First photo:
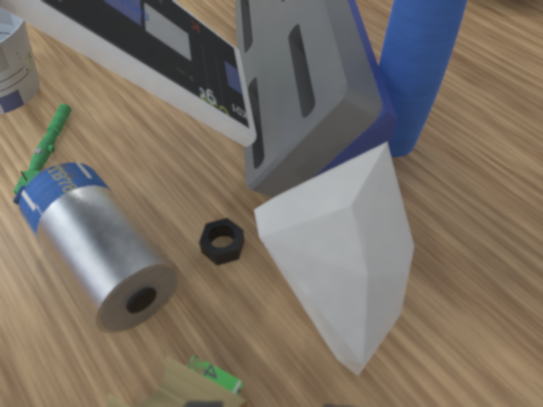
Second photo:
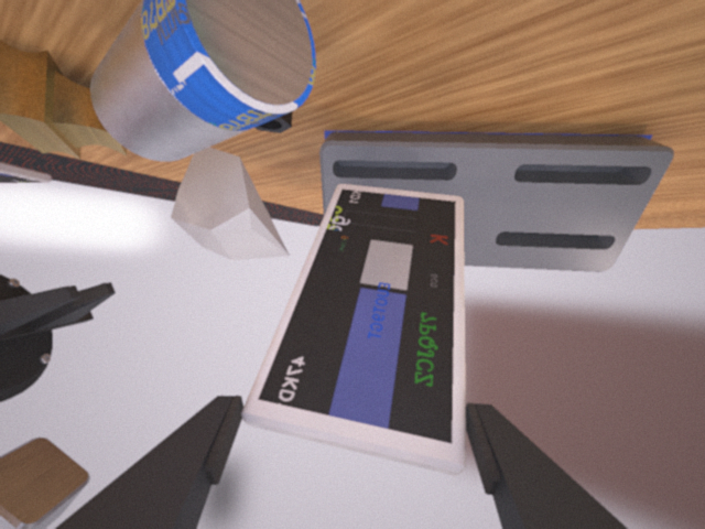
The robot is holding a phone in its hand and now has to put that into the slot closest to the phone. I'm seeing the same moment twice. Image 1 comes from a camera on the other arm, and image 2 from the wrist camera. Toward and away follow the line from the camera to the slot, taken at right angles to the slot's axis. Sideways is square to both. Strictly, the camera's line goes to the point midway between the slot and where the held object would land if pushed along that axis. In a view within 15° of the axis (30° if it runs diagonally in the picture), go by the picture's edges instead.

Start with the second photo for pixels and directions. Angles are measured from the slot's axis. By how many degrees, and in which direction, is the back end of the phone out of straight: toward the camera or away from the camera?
13°, away from the camera
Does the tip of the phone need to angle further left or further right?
Further left
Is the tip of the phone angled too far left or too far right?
Too far right
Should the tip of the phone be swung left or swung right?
It should be swung left.
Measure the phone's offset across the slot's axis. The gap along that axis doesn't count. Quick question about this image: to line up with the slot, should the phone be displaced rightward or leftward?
It should be displaced leftward.
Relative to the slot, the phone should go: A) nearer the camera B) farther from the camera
A
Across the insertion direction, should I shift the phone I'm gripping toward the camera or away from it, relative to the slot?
I should shift it toward the camera.
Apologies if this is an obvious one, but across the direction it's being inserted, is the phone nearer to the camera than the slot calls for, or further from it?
further
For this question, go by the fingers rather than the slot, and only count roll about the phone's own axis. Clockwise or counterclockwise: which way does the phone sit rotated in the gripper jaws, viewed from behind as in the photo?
Counterclockwise
